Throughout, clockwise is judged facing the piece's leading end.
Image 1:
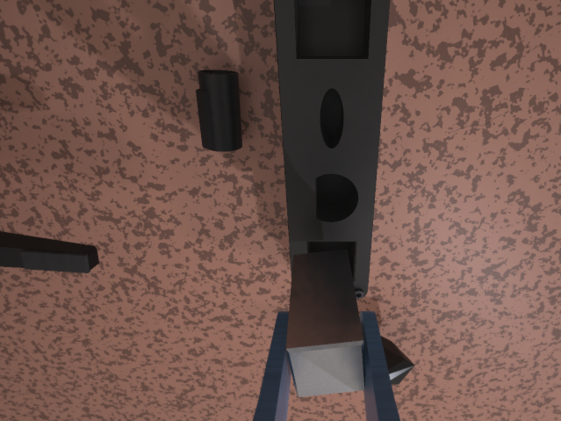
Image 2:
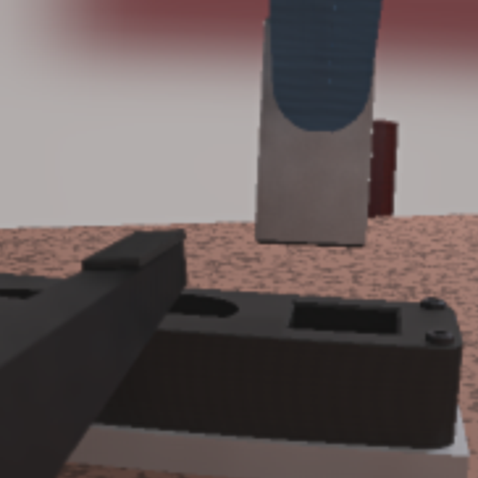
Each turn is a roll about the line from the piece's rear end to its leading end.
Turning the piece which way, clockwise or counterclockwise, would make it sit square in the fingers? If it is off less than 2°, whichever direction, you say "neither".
counterclockwise
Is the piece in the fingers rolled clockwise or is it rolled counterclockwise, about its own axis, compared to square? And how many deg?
6° clockwise
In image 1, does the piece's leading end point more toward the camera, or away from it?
away
